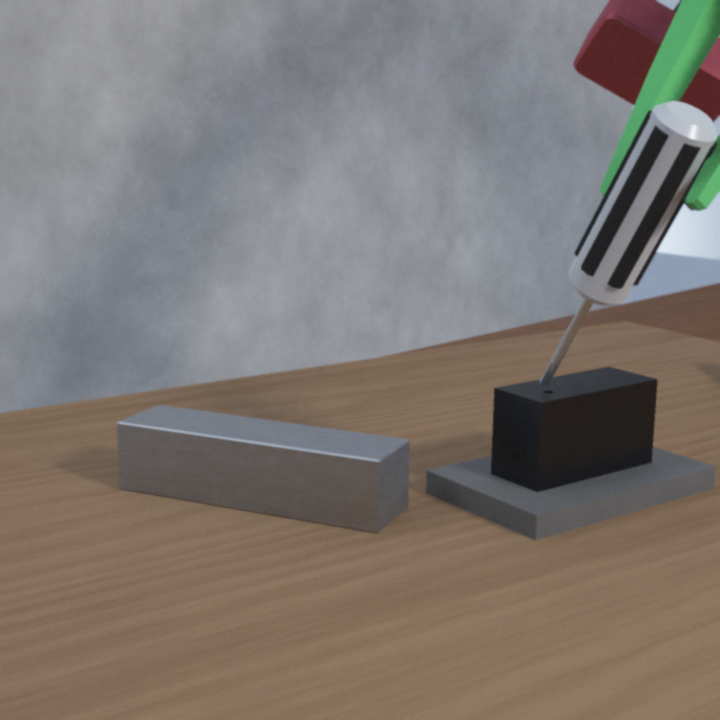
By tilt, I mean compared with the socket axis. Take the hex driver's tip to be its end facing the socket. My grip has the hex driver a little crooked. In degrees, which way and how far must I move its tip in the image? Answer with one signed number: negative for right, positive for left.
-21°
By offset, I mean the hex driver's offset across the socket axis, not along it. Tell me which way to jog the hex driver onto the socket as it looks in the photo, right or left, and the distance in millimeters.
Right, 1.9 millimeters
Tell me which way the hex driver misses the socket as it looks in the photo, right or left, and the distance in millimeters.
Left, 1.9 millimeters
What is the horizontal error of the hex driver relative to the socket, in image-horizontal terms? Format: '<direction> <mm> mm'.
left 1.9 mm
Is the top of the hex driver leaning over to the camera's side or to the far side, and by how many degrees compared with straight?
To the camera's side, 22 degrees.
